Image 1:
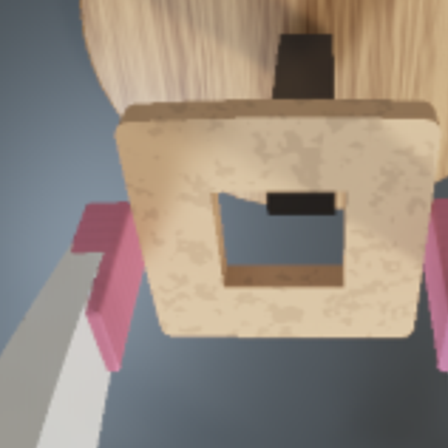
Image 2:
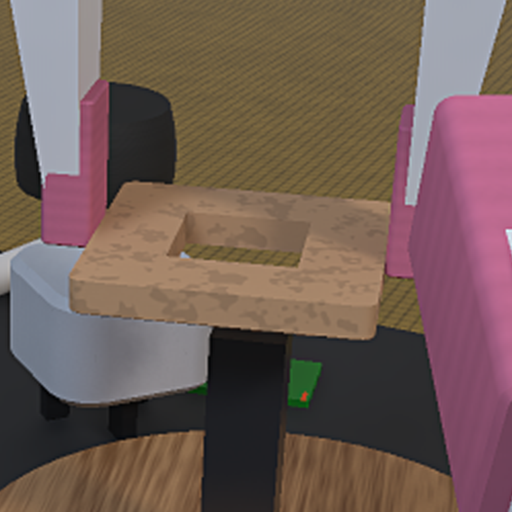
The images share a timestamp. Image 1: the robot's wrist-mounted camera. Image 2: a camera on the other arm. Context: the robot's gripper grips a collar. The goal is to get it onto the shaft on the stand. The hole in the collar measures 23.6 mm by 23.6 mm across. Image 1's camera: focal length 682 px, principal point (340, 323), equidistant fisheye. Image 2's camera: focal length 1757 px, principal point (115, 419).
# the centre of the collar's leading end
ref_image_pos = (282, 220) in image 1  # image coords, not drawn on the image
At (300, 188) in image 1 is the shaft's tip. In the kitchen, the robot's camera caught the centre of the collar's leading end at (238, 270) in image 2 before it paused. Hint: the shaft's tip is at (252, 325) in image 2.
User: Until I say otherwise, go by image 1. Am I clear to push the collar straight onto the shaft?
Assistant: Yes. It's lined up and straight, so guide it straight on.
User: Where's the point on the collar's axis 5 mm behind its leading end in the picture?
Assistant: (281, 237)
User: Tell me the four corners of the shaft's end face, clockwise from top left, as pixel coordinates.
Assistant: (263, 160), (336, 159), (335, 215), (267, 215)
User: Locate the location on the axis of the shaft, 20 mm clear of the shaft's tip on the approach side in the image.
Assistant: (298, 255)
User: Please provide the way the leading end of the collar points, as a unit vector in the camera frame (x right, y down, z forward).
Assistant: [-0.01, -0.75, 0.66]
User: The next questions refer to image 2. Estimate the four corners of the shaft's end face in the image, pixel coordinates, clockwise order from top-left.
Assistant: (220, 307), (294, 314), (285, 344), (209, 337)
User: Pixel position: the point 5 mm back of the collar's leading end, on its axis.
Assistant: (240, 245)
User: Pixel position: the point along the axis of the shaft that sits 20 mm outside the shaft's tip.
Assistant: (258, 225)
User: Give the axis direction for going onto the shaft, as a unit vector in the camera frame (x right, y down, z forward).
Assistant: [-0.02, 0.89, 0.45]
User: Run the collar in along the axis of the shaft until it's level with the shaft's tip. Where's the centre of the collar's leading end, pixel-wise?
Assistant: (235, 323)
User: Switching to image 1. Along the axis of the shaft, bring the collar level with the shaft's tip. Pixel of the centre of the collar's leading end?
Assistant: (284, 186)
